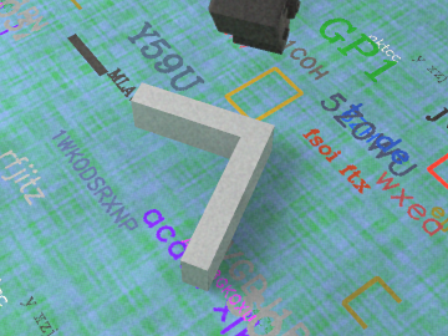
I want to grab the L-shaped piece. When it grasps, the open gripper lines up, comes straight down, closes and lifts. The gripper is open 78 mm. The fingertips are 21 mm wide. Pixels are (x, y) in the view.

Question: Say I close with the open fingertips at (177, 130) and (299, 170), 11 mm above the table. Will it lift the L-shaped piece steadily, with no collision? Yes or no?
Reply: No
